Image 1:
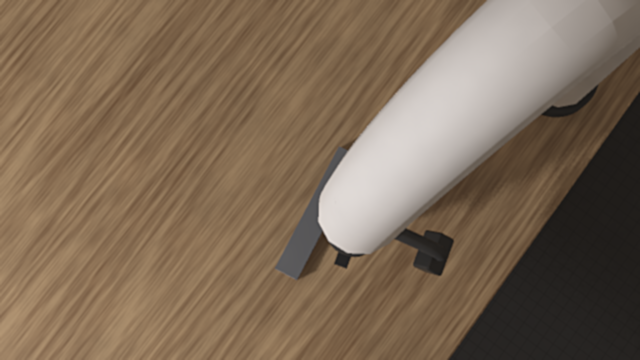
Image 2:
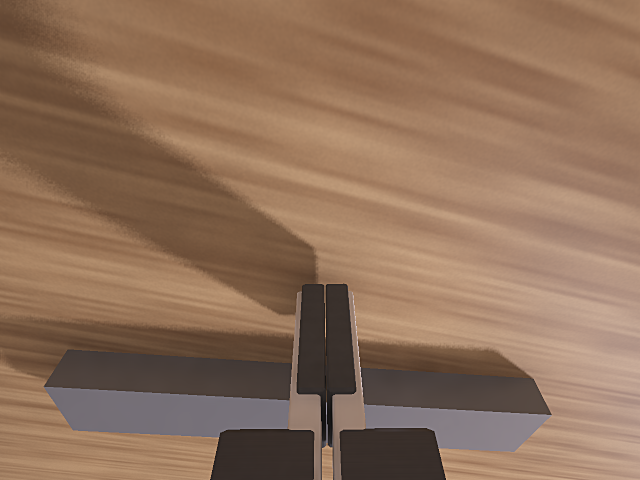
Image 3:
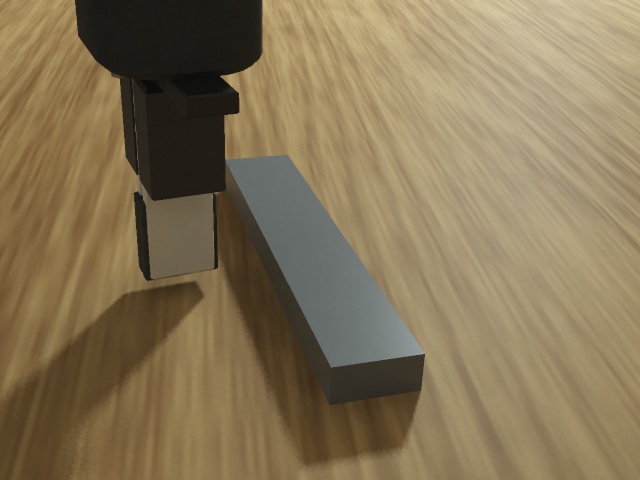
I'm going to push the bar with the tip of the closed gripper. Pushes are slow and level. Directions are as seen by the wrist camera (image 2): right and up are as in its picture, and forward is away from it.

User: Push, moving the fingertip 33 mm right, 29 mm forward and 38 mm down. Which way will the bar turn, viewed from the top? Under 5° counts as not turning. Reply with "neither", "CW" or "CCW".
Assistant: CW

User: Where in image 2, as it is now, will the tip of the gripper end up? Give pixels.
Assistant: (420, 409)
